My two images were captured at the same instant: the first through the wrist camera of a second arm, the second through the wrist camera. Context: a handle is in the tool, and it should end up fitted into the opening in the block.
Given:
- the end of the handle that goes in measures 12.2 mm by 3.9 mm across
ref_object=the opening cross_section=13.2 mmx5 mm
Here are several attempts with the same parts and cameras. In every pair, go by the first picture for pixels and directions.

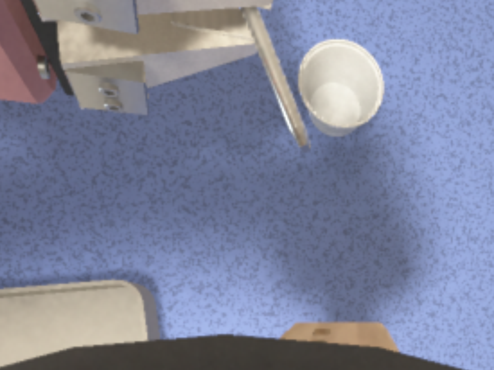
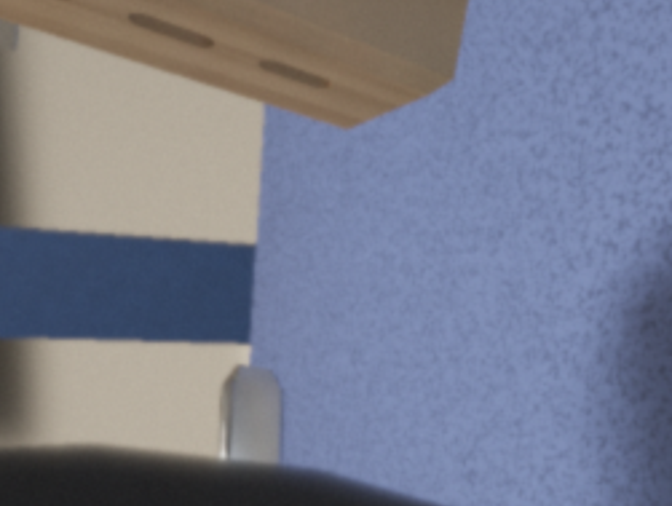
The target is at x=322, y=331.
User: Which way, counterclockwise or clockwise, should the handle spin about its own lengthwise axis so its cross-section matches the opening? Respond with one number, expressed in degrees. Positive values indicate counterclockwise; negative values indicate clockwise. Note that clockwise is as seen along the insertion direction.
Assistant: 1

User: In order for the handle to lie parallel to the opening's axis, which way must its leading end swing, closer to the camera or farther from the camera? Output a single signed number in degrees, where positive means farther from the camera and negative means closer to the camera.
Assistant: 0

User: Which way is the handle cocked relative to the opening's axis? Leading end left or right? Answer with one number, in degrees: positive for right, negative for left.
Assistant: 22

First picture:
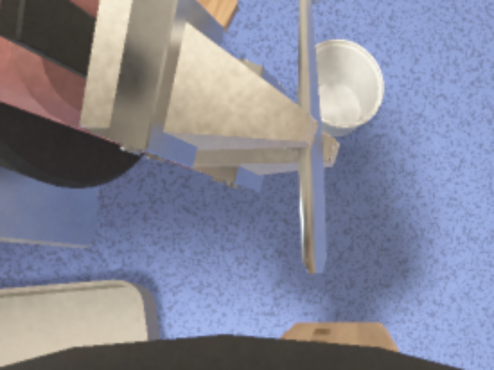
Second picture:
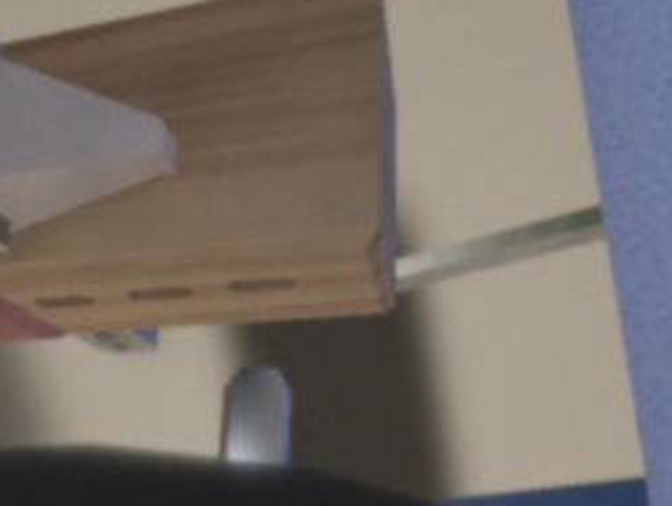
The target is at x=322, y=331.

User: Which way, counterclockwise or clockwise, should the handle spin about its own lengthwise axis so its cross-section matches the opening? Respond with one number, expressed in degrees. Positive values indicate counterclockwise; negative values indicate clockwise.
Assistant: 15

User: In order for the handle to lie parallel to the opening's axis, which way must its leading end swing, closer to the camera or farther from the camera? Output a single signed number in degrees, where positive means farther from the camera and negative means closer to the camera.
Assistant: -1

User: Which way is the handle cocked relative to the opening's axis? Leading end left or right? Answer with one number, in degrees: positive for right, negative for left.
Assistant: 1

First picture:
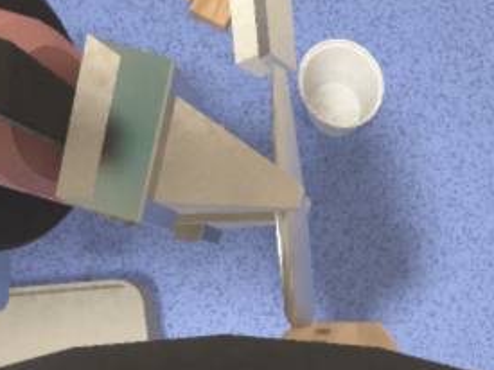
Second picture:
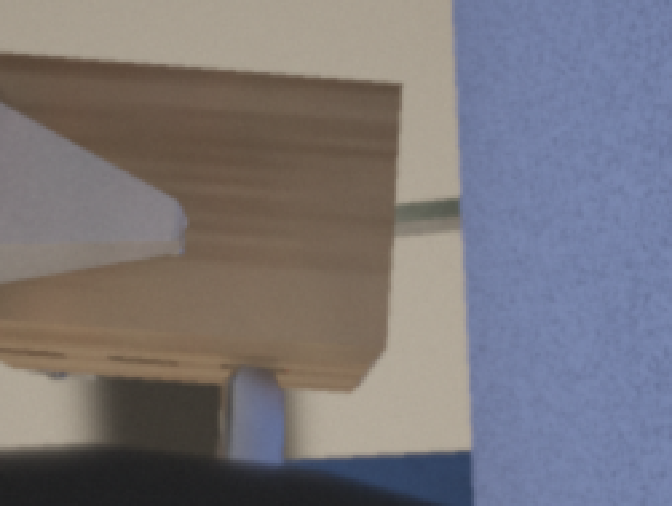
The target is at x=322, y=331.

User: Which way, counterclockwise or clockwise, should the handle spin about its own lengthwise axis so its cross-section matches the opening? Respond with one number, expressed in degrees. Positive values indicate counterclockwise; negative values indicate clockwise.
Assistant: 30

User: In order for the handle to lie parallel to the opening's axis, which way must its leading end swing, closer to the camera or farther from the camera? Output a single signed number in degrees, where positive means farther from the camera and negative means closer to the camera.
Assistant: 3

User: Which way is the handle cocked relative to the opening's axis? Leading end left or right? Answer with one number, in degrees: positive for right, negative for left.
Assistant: 4

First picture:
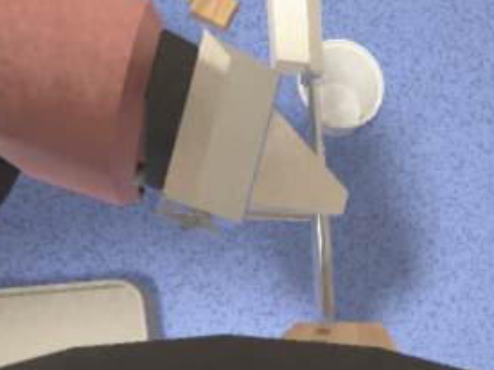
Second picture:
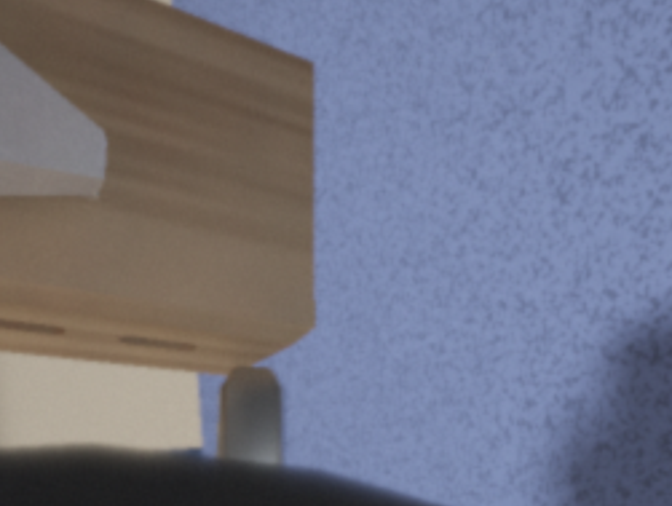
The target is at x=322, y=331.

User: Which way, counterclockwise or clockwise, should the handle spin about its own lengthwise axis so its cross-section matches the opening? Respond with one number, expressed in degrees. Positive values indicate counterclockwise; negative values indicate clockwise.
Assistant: -20

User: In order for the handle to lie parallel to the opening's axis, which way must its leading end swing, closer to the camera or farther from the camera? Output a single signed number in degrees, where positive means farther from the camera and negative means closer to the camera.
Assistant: -3

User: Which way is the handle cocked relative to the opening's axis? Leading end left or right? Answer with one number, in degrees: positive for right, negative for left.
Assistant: 2

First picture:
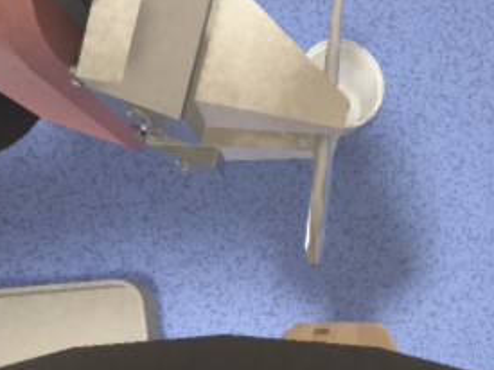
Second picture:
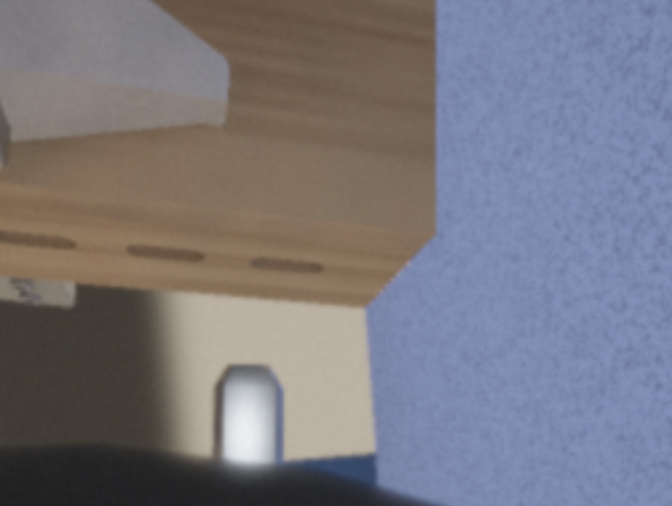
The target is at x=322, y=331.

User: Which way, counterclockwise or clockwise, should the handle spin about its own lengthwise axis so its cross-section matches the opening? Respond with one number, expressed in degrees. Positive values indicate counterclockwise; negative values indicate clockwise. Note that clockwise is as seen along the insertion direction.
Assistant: 1

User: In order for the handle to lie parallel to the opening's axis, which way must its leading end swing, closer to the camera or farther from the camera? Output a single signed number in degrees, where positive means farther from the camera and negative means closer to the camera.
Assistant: 1

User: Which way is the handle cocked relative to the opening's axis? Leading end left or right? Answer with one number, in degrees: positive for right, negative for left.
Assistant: -6
